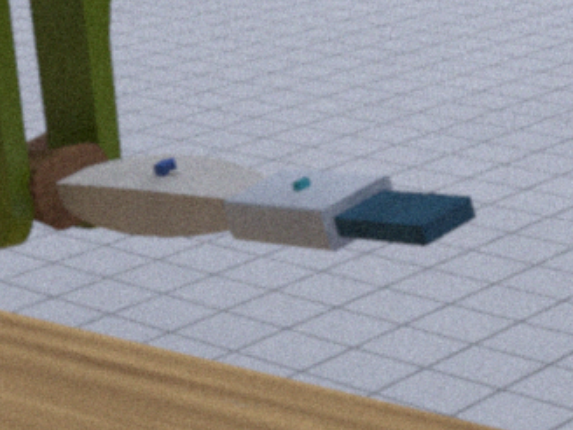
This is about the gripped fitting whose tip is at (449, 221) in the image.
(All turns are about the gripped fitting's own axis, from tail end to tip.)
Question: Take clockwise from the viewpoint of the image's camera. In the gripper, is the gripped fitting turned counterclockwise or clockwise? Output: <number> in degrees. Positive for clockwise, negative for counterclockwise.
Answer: -13
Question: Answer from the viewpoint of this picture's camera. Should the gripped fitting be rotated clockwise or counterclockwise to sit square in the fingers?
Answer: Clockwise
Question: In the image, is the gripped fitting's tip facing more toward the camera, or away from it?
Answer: Toward
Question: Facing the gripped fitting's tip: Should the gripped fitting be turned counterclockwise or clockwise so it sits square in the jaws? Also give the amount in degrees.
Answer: 13° clockwise
